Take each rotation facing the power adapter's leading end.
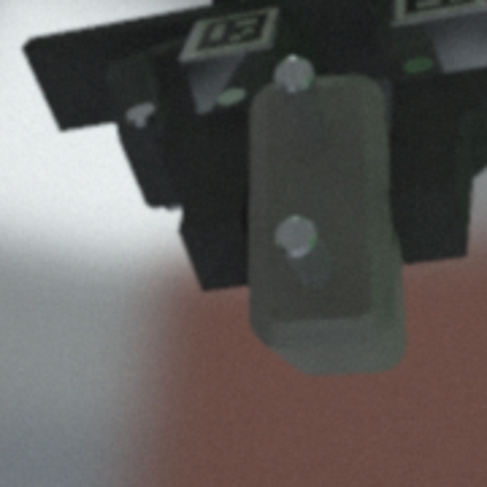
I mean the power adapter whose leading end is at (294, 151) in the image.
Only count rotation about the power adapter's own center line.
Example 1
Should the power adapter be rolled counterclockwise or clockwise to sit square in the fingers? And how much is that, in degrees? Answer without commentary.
counterclockwise, 2.8°

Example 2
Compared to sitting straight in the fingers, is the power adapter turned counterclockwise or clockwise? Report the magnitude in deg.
clockwise, 2.8°
